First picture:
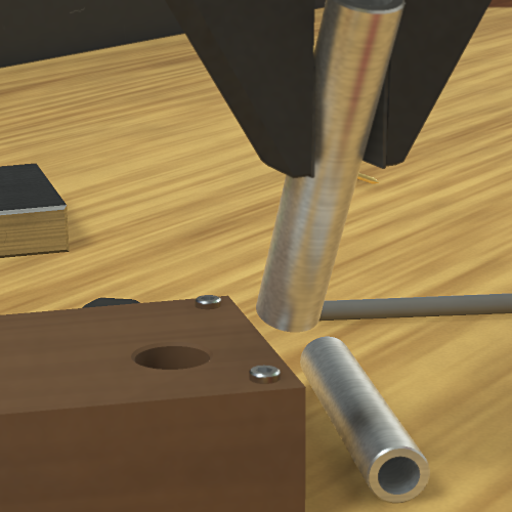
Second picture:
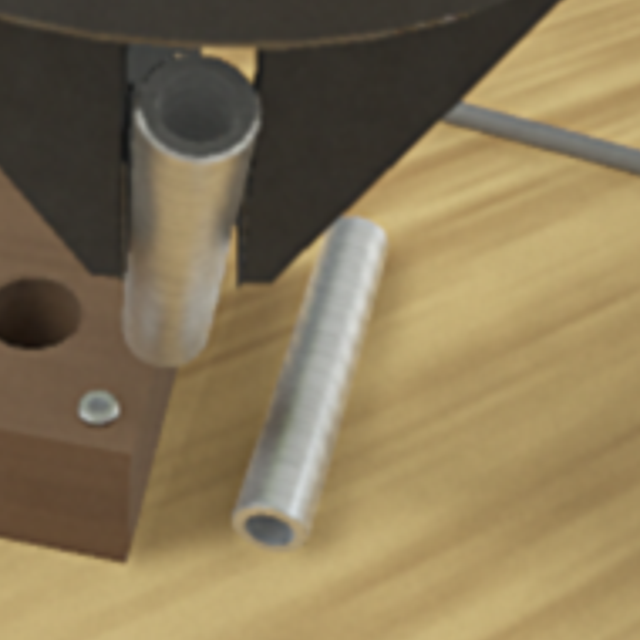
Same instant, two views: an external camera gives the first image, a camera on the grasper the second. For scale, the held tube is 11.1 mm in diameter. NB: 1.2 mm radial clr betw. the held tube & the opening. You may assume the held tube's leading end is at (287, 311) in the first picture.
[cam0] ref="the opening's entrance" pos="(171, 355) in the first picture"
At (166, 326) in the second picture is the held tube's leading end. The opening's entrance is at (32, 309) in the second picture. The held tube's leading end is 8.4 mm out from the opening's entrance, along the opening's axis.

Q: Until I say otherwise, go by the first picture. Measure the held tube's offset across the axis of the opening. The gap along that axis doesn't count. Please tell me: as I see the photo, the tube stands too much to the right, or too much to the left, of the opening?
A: Too much to the right
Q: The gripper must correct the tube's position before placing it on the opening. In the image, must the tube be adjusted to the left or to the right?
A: To the left
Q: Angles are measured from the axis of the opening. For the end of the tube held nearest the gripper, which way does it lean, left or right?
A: right
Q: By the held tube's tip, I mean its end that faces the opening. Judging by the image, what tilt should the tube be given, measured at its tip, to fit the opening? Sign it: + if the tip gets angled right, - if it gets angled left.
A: 9.9°
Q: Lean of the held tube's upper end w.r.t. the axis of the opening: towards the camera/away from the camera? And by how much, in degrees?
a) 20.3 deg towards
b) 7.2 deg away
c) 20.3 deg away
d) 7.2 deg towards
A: a
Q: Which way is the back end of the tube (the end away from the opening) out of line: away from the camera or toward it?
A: Toward it
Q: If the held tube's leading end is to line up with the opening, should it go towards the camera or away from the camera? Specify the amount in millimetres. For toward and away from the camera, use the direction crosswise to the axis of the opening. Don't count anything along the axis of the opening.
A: Away, 1.4 mm
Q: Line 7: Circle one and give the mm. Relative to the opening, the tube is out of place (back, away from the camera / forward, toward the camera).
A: Forward, toward the camera, 1.4 mm
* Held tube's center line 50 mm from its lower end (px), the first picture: (351, 55)
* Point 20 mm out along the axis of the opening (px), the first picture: (168, 248)
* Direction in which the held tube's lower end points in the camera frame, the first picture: [-0.05, 0.78, 0.63]
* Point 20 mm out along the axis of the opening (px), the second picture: (28, 204)
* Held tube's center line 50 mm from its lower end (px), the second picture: (191, 154)
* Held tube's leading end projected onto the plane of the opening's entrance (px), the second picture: (163, 368)
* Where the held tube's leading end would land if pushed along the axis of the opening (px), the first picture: (287, 357)
